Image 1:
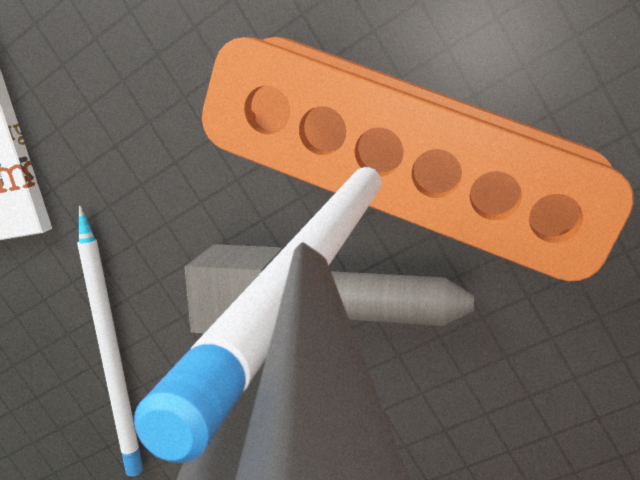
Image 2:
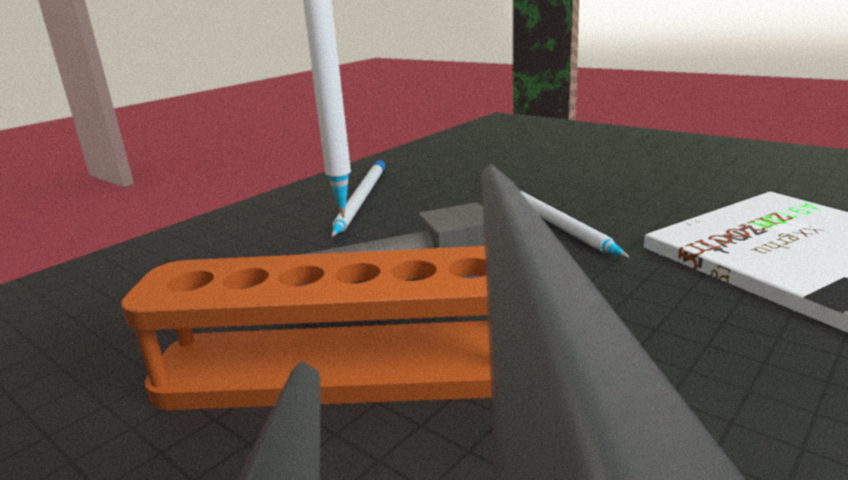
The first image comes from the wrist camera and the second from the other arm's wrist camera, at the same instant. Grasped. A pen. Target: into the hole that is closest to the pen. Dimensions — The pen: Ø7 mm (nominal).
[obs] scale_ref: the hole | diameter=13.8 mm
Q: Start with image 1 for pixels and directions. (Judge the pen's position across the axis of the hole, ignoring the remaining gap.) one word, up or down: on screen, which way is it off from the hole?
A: down

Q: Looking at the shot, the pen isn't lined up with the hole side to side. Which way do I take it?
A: Left
